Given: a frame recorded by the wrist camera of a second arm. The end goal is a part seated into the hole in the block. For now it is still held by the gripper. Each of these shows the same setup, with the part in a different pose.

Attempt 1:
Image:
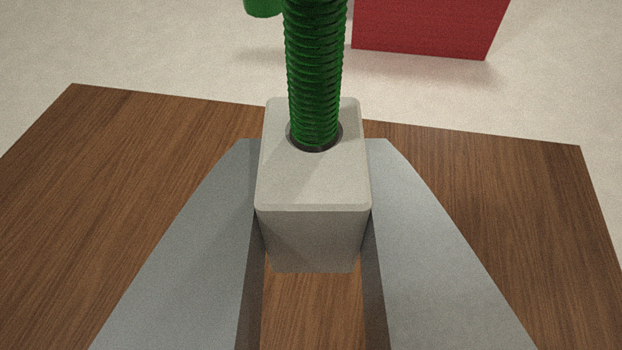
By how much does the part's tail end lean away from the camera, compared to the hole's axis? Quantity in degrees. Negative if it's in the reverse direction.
0
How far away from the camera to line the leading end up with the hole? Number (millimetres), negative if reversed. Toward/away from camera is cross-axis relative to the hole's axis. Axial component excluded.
0.0
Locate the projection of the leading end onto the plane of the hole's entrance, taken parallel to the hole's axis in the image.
(314,130)
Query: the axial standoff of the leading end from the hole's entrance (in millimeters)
0.1

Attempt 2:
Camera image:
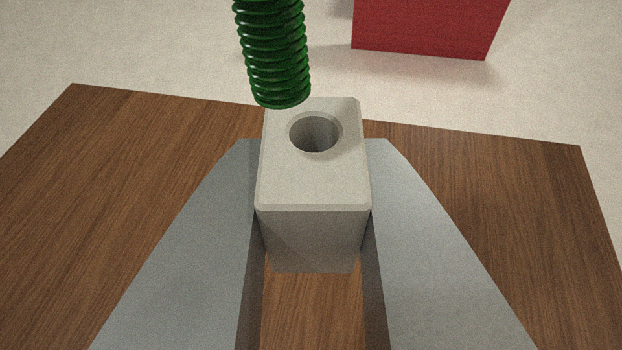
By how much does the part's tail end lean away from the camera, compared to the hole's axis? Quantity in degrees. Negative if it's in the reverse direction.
7
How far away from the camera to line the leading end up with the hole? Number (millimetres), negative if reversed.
6.5
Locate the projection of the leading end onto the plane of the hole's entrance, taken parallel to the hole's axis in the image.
(287,151)
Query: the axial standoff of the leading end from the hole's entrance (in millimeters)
17.9

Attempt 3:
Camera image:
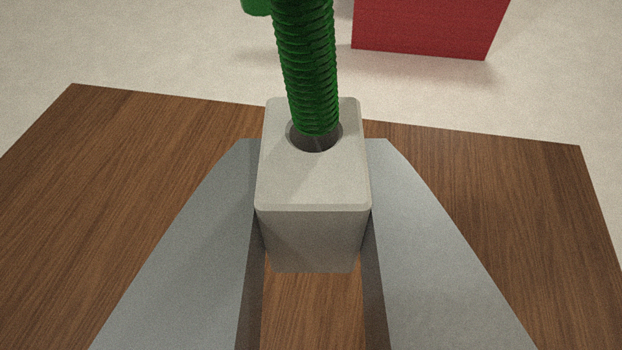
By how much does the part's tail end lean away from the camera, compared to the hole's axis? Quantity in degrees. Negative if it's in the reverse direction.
-1
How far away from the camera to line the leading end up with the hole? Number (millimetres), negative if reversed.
-1.7
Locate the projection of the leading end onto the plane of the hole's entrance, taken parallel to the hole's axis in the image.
(316,126)
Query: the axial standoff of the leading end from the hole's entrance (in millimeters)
2.1

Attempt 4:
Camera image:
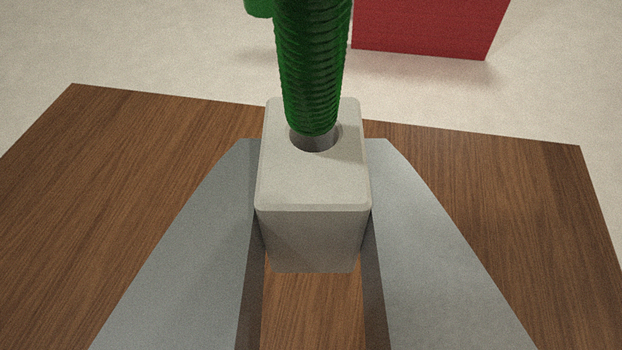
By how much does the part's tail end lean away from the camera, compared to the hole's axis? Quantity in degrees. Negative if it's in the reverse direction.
-14
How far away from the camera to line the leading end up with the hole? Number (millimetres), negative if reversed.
4.2
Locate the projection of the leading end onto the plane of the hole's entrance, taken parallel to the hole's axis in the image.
(311,143)
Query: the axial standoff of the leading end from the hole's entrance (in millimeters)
9.5

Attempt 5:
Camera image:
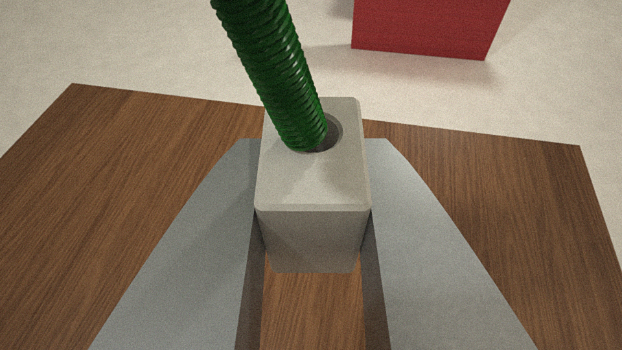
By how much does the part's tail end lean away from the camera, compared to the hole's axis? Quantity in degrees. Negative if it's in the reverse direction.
-4
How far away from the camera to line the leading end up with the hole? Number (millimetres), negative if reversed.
2.1
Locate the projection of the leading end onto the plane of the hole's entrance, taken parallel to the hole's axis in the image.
(305,137)
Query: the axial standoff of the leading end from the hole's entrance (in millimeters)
1.5

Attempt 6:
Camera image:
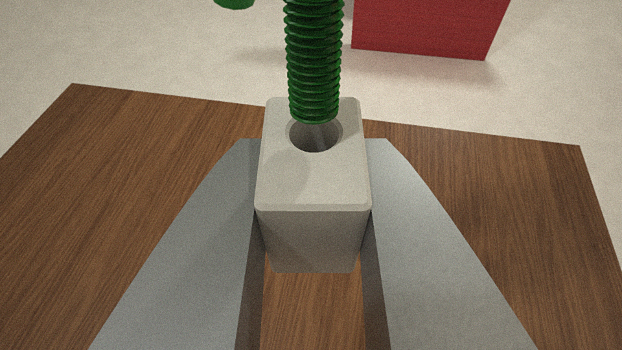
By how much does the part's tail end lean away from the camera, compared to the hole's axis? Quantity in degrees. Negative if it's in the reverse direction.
10
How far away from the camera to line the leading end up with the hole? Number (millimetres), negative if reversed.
0.2
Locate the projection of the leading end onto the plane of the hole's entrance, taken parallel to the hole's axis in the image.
(313,131)
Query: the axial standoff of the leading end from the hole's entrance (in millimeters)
6.8

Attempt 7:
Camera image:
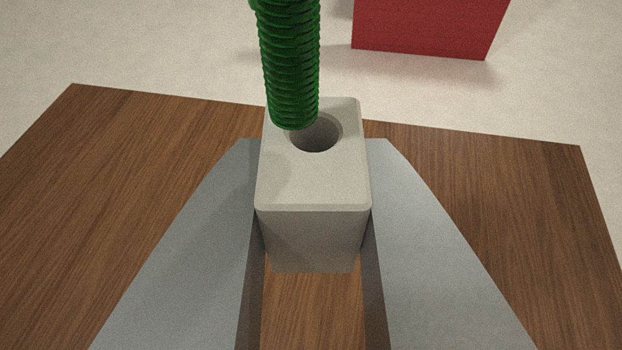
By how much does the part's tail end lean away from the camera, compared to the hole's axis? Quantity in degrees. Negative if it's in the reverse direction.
0
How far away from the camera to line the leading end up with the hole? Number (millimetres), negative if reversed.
0.3
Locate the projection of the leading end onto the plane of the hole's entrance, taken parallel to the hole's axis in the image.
(294,132)
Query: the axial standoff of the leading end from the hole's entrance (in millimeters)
6.2

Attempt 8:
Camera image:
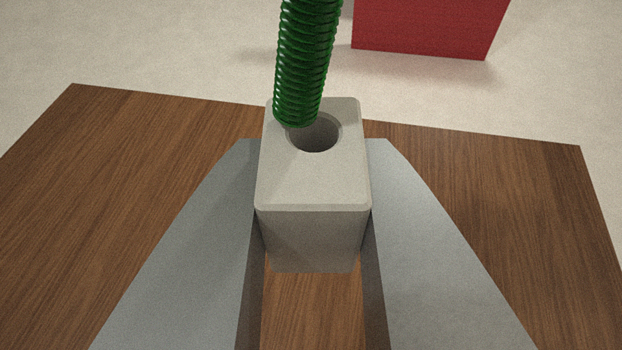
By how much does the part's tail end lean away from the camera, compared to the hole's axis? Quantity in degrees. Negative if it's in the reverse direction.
1
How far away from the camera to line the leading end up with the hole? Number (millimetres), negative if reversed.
-4.6
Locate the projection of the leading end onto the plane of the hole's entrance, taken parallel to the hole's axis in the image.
(294,118)
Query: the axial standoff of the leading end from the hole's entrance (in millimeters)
2.0
